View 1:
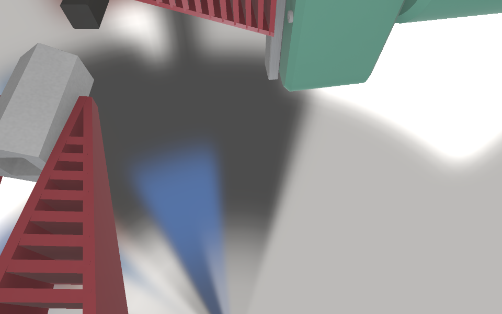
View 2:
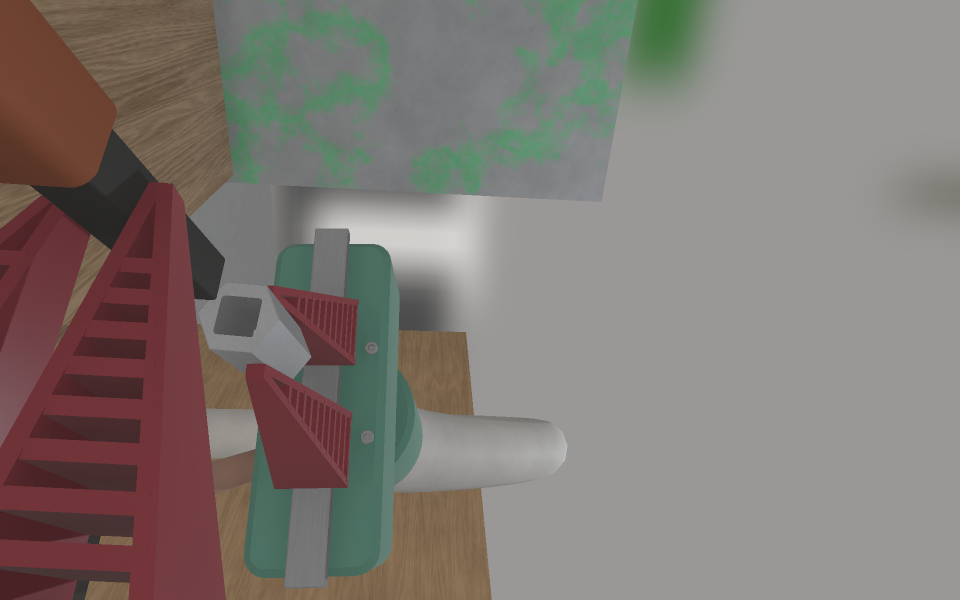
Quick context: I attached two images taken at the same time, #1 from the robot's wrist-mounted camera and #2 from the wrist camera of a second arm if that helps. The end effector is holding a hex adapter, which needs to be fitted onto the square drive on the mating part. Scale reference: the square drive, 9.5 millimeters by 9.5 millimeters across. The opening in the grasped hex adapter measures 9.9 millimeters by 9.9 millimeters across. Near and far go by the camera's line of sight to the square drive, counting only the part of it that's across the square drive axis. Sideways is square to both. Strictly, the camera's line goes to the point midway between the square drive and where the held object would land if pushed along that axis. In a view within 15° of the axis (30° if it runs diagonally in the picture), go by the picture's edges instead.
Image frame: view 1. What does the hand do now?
It's lined up and straight, so guide it straight on.
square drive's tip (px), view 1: (80, 17)
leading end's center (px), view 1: (59, 68)
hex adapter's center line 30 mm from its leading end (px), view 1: (23, 153)
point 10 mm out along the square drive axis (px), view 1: (72, 37)
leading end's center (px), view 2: (237, 315)
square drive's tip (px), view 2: (197, 277)
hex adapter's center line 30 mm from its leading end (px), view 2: (273, 350)
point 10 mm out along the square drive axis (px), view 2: (216, 294)
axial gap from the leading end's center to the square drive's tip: 23.9 mm
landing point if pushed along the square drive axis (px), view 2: (197, 277)
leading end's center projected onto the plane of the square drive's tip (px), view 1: (80, 17)
